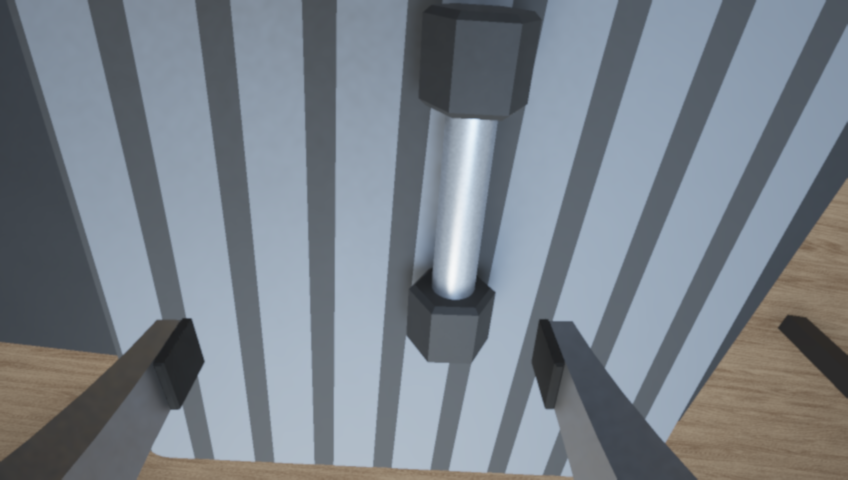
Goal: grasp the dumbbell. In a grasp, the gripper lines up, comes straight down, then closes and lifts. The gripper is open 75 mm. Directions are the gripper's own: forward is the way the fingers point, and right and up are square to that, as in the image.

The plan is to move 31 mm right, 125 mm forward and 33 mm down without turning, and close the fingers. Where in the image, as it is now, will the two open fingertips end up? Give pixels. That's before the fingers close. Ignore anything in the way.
[380, 213] and [532, 214]

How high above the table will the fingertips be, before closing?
30 mm

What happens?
It slips out of the fingers as they lift.

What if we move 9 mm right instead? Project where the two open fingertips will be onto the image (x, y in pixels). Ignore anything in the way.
[242, 339] and [575, 340]

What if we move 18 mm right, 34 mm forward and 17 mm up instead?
[301, 203] and [580, 205]
